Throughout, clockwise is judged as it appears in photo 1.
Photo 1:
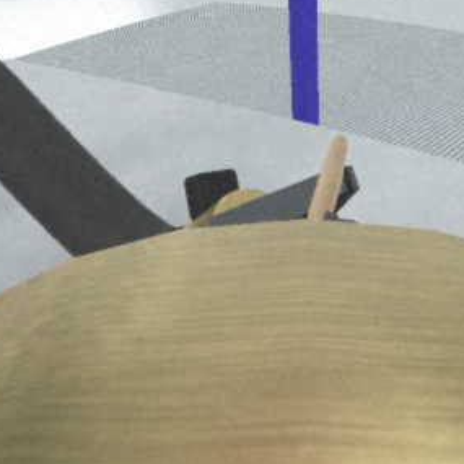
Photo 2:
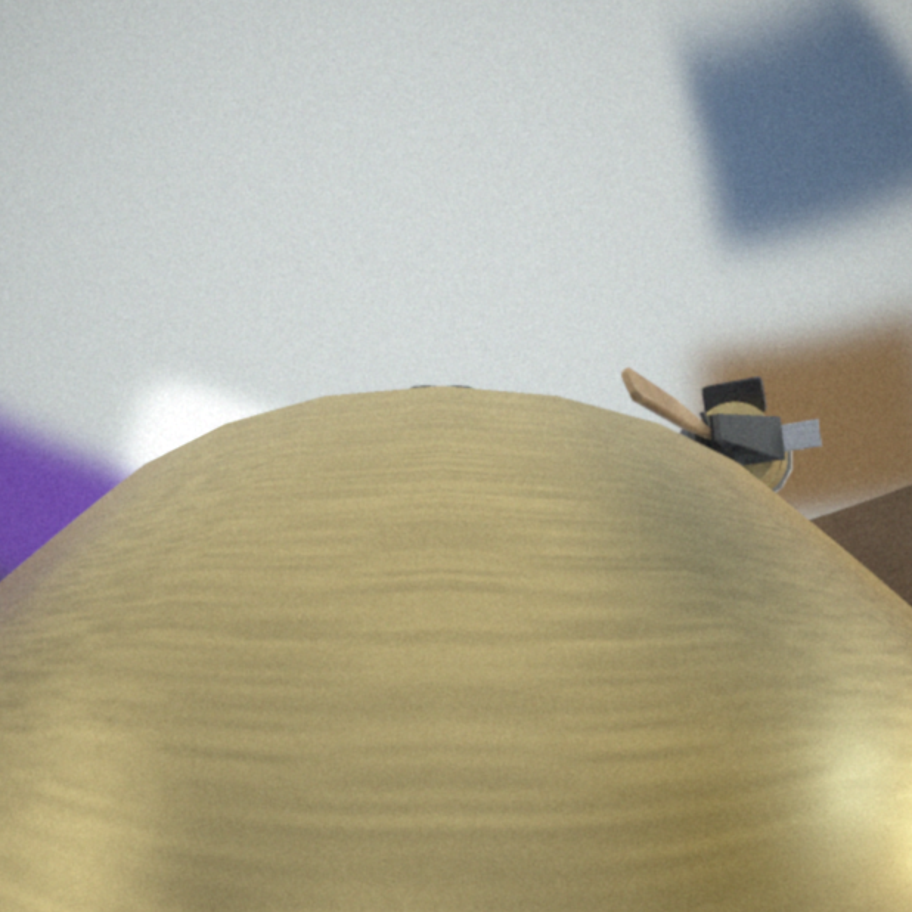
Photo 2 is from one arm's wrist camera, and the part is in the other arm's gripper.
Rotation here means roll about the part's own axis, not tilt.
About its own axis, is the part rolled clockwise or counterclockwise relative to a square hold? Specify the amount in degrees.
Clockwise, 20°

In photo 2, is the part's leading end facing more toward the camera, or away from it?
Toward
